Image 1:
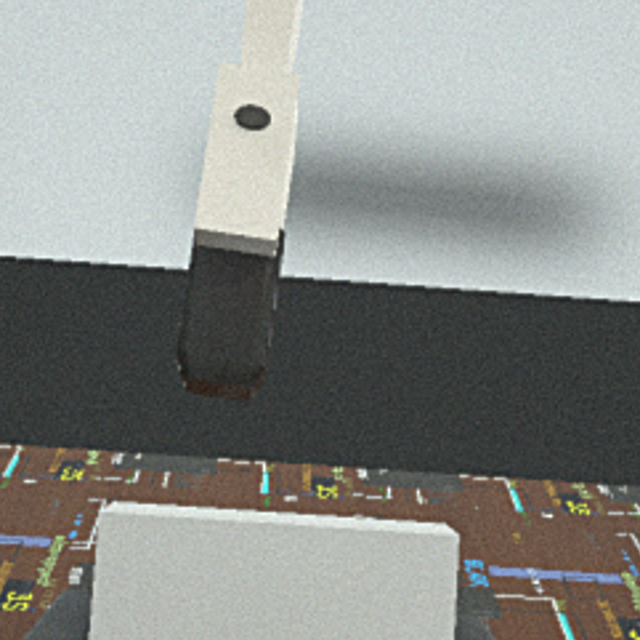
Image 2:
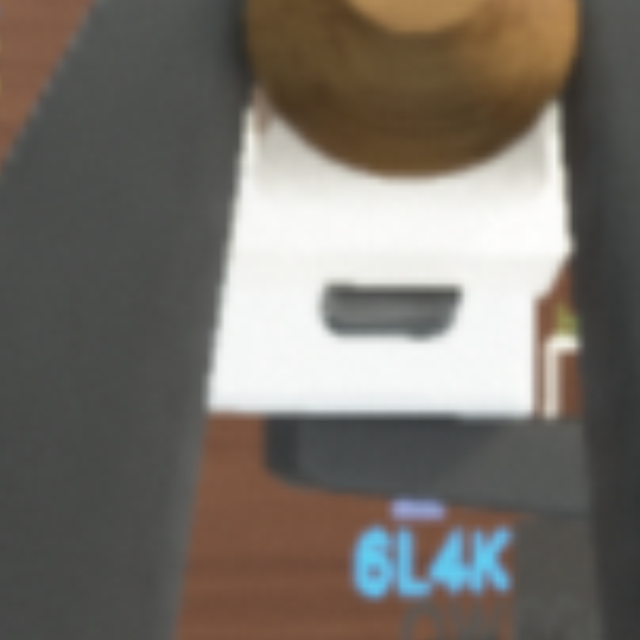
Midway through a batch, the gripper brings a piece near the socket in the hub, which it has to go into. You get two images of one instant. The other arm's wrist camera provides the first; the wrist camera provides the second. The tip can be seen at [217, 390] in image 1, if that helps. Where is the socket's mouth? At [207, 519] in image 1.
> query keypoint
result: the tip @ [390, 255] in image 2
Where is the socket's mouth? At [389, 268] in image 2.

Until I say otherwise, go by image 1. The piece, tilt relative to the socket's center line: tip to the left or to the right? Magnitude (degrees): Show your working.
Tip at [217, 390]
30 mm back along its center line: [261, 98]
If it were straight, that would be at [238, 96]
The difference has a component of 23.7 px to the right
At about 10.0 px/mm, that's 23.7 / 10.0 = 2.4 mm
Its back end leans asin(2.4 / 30) = 5° that way, so its tip points to the left
Final answer: 5 degrees left
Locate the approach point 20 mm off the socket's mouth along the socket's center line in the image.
[221, 318]
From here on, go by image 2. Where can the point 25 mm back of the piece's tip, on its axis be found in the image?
[396, 187]
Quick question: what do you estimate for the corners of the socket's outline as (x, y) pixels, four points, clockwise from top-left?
[320, 197], [460, 199], [458, 341], [317, 339]
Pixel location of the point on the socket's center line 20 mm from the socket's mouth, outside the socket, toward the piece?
[391, 249]
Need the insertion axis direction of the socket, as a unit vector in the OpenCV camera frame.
[-0.02, 0.19, 0.98]
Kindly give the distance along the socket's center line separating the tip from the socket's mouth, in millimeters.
12.8
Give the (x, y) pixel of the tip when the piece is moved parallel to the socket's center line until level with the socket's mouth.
[389, 266]
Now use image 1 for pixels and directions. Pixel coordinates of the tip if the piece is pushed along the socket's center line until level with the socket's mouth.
[208, 520]
